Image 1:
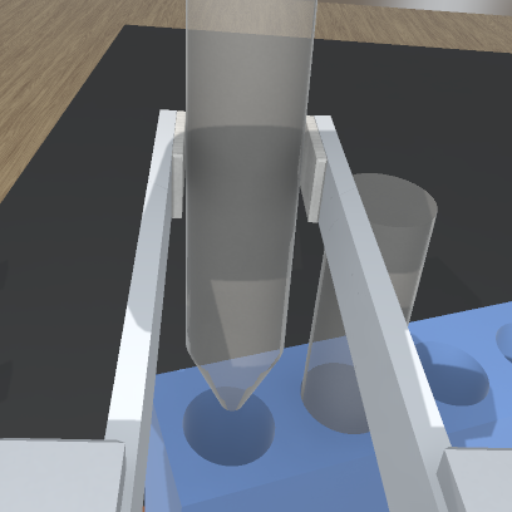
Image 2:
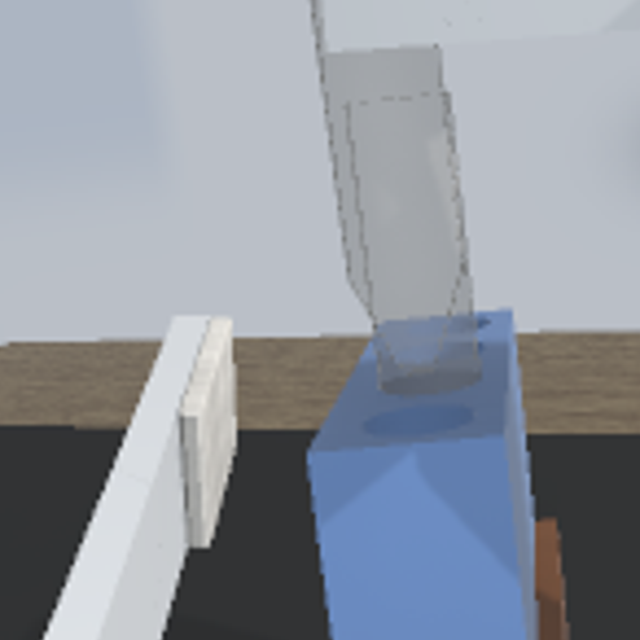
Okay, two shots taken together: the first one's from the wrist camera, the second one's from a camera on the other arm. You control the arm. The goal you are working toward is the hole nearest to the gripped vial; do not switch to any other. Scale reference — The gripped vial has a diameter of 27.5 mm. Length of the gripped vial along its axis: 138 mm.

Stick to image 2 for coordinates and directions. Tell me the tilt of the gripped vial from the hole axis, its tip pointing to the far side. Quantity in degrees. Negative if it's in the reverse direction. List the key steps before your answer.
If it were straight, the gripped vial would be seen about 77° from end-on
It's seen about 75° from end-on
Its top leans 77 - 75 = 2° to the near side, so its tip points to the far side
Answer: +2
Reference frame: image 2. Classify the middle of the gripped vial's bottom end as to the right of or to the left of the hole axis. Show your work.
Tip at (418, 374), hole at (418, 420)
Gap along the axis ≈ 11.5 mm
Pushed straight in, it lands at (424, 420)
Its miss has a component of 5.5 px right
Scale that way ≈ 4.14 px/mm
Offset = 5.5 / 4.14 = 1.3 mm
Answer: Right
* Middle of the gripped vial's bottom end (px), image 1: (231, 401)
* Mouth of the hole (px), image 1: (228, 423)
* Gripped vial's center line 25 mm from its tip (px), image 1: (234, 338)
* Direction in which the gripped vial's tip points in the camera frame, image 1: [-0.02, 0.89, 0.45]
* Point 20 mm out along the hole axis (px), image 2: (409, 339)
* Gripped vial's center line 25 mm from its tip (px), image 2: (406, 271)
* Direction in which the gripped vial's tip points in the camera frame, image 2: [0.11, 0.96, 0.25]
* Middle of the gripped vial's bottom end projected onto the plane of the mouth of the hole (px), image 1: (229, 427)
